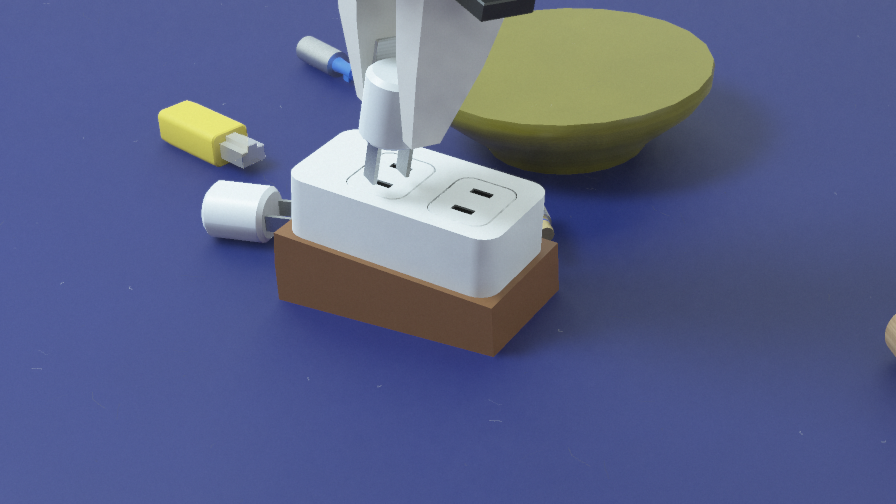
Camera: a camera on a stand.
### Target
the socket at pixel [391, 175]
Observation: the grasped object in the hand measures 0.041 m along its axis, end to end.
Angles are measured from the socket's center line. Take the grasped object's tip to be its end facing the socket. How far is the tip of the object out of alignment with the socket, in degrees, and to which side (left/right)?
6.2 degrees, left
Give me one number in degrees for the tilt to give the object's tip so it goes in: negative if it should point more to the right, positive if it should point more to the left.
-6.2°
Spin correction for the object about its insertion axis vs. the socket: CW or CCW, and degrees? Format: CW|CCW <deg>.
CCW 26.9
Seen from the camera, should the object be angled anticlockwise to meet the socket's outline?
Yes
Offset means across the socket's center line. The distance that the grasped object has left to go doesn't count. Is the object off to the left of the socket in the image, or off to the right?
It's off to the left.
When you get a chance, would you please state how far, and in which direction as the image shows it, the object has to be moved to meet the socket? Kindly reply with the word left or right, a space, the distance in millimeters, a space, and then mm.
right 1.7 mm
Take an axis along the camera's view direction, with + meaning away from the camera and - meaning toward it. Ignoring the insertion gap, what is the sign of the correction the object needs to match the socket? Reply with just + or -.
+
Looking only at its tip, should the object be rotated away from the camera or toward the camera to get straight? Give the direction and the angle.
Toward the camera, 3.1°
